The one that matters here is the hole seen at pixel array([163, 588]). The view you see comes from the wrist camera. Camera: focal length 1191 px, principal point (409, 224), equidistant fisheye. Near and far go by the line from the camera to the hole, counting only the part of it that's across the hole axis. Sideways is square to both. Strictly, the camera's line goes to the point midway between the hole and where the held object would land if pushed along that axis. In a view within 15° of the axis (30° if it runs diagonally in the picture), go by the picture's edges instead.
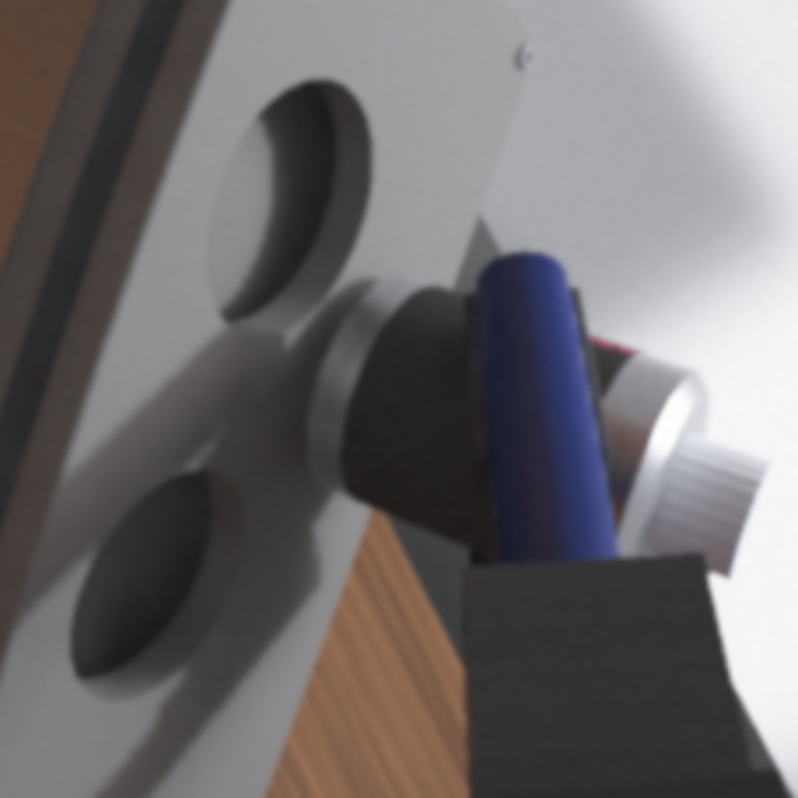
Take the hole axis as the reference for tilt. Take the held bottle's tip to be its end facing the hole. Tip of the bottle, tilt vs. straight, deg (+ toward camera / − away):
2°
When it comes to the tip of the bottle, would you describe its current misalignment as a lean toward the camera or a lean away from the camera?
Toward
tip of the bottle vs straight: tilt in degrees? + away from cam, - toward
-2°
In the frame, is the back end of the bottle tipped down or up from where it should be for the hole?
up
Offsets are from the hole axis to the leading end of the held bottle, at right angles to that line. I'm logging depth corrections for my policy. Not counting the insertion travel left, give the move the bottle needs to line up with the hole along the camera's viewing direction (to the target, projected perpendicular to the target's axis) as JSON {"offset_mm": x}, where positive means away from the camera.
{"offset_mm": -20.0}
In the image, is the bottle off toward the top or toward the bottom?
Top
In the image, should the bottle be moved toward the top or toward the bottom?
Bottom
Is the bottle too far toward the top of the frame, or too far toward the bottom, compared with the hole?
Too far toward the top
